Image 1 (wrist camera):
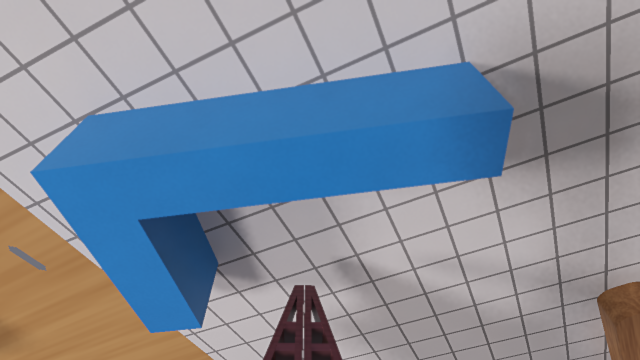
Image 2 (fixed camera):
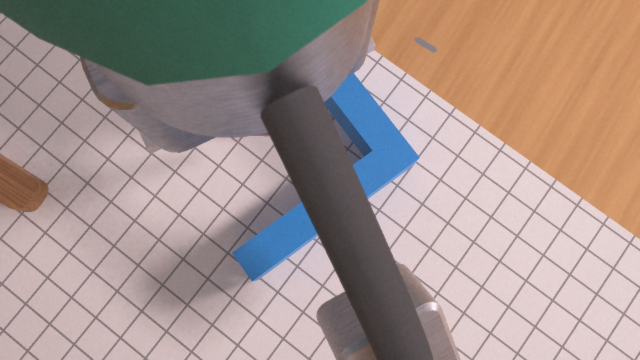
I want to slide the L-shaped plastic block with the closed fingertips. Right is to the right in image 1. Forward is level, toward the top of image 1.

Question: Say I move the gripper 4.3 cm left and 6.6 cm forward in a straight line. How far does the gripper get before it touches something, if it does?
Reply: About 3.9 cm
